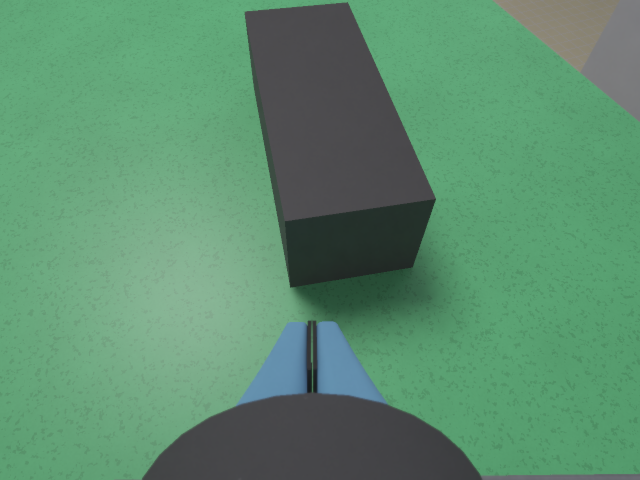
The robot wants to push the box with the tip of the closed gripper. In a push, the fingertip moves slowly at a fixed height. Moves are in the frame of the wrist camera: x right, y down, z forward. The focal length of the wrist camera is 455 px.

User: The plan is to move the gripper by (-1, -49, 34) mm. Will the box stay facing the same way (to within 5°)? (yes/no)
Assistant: yes
